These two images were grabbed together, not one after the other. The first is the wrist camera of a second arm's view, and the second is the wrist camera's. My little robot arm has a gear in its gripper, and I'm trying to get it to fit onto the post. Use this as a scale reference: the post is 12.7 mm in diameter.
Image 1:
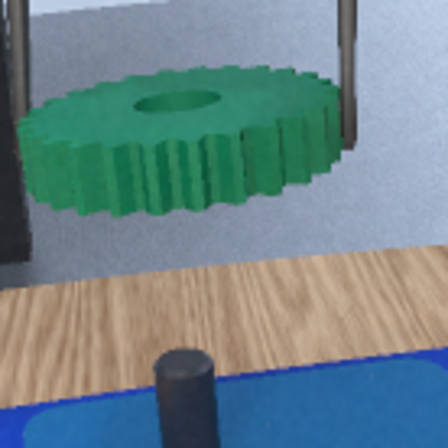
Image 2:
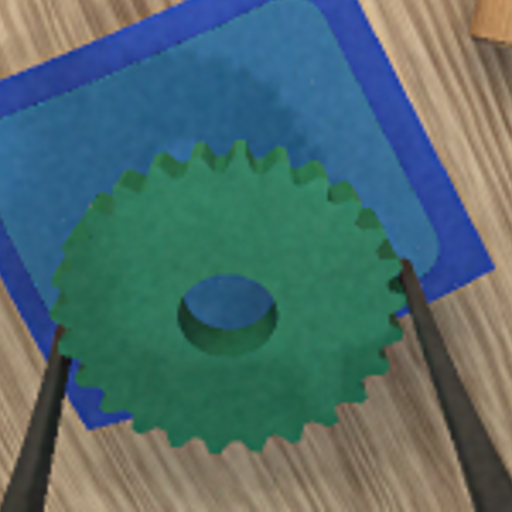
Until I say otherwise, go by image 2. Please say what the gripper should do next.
Tilt the gear's tail end 2° left, pivoting on its leading end. Shift the gear 5.9 mm right and 4.7 mm away from the camera. Then slide it straight on.
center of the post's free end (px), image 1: [182, 358]
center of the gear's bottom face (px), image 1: [183, 163]
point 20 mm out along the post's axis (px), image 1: [174, 269]
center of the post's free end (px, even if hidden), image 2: [264, 244]
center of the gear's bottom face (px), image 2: [228, 290]
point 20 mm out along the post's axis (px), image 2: [262, 272]
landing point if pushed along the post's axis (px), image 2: [239, 223]
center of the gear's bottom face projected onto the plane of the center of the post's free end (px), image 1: [200, 372]
